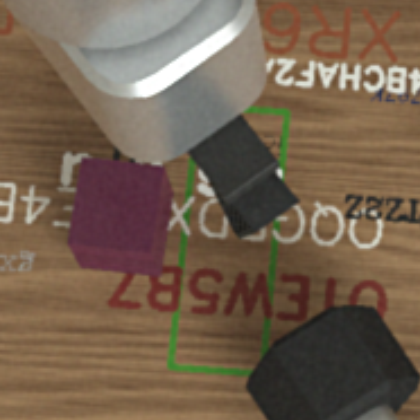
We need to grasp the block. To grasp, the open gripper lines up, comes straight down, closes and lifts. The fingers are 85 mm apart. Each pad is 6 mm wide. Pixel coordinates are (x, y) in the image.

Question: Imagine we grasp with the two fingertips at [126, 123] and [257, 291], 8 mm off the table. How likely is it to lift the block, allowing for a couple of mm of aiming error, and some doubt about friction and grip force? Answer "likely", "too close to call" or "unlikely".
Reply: unlikely
